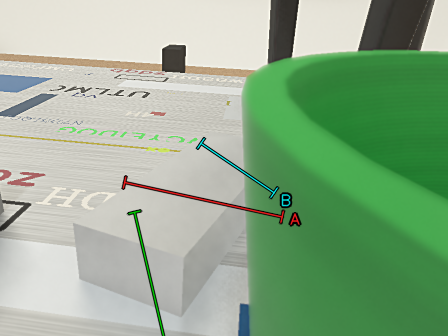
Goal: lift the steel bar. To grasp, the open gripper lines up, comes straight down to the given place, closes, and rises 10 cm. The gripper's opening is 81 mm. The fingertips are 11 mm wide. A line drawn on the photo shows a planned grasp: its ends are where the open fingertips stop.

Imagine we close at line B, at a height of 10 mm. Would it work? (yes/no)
no
